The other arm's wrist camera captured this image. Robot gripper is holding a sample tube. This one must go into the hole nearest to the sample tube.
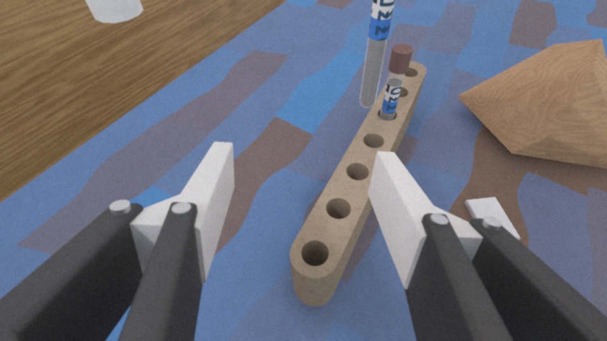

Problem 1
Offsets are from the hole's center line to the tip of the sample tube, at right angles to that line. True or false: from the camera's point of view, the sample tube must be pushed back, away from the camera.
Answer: False
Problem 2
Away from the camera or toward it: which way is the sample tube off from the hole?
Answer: away
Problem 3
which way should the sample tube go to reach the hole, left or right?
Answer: right
